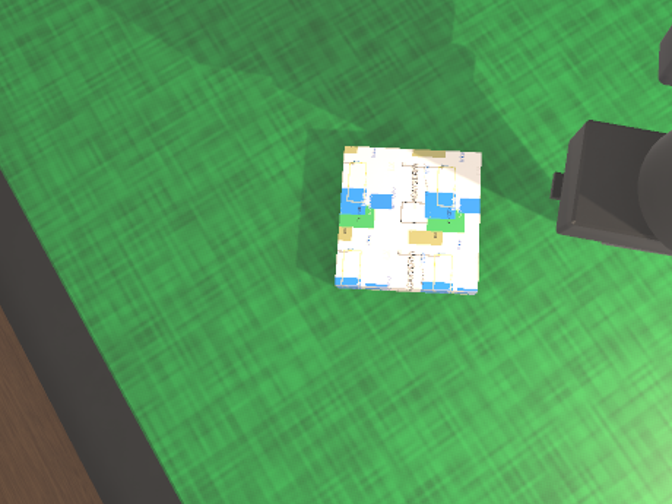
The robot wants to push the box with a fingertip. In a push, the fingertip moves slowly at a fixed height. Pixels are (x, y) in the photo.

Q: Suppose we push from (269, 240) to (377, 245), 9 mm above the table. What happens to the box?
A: It slides, and turns counterclockwise by about 10° (seen from above).
